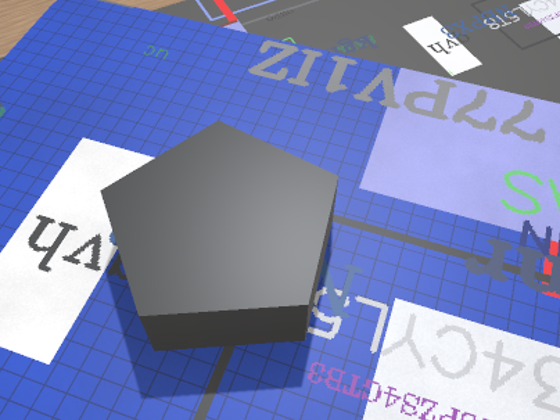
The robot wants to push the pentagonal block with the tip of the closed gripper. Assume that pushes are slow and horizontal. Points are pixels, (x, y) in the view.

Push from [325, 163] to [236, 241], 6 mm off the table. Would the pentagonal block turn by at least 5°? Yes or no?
No
